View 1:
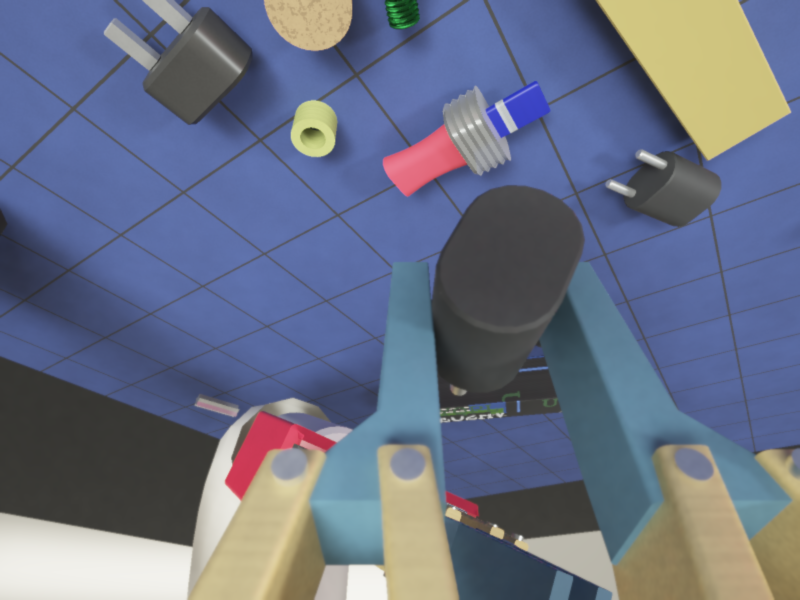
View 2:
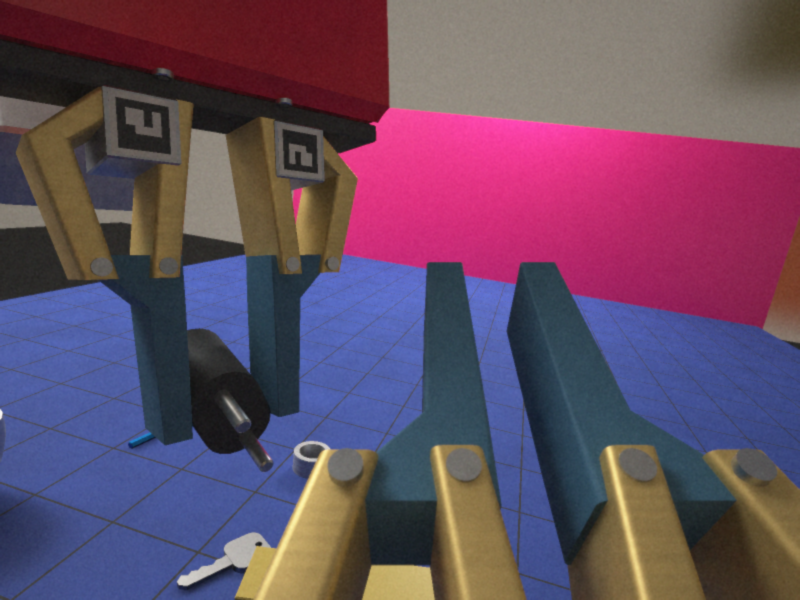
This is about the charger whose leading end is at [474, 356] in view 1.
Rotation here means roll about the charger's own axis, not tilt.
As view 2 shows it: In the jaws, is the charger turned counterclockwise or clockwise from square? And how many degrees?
counterclockwise, 28°

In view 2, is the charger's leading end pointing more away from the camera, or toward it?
toward

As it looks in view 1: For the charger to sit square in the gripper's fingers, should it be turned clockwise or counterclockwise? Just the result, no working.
counterclockwise

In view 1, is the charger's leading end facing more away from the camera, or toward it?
away
